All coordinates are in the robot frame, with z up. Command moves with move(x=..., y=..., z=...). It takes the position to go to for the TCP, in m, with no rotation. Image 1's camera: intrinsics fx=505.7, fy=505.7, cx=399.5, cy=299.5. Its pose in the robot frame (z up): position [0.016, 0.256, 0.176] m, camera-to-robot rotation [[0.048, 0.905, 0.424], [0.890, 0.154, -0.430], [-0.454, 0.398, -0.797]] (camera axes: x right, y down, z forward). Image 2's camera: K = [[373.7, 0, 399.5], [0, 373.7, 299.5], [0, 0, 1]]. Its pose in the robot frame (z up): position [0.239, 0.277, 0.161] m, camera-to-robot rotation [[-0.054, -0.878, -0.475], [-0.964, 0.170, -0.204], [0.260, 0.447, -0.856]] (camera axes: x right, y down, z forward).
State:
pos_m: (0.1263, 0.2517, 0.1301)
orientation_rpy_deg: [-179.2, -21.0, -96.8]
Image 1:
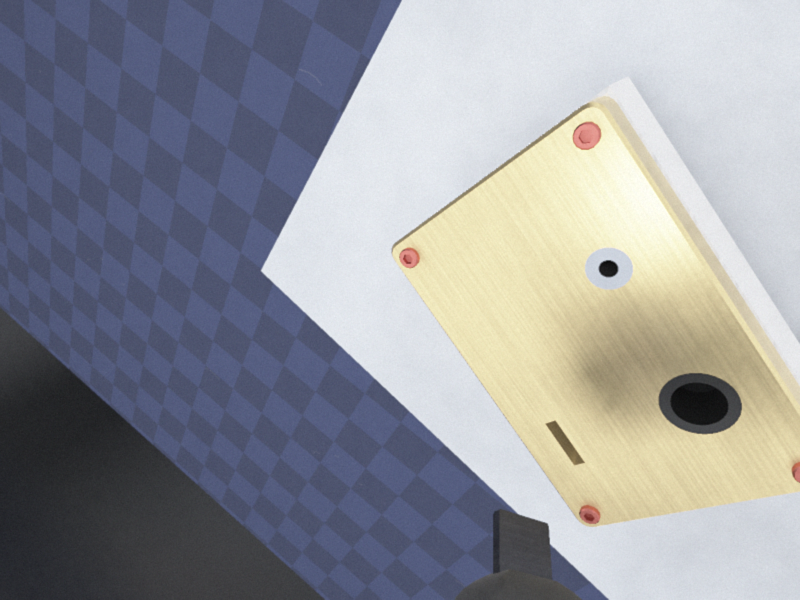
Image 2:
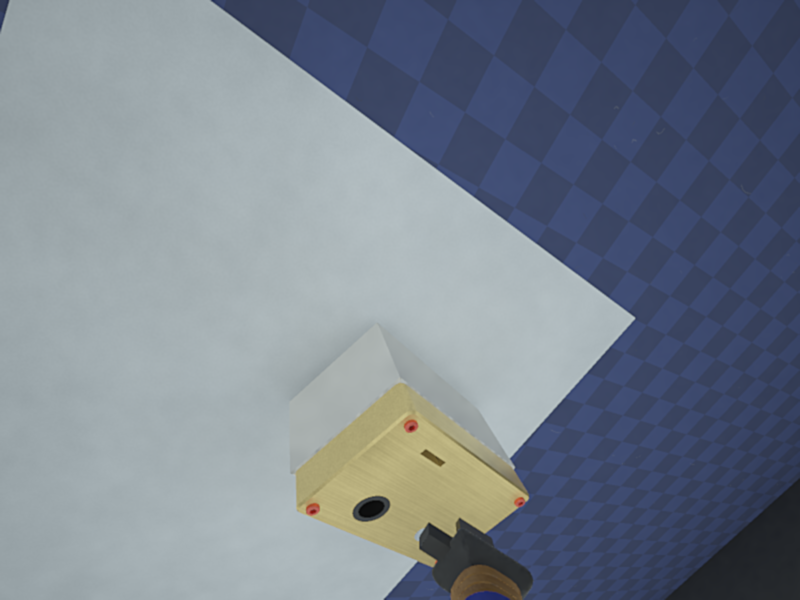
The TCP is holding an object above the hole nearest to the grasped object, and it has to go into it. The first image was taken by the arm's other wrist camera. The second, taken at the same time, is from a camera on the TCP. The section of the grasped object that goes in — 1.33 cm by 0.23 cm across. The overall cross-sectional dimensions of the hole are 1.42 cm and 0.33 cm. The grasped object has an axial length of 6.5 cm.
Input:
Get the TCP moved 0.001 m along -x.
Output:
move(x=0.1253, y=0.2517, z=0.1301)
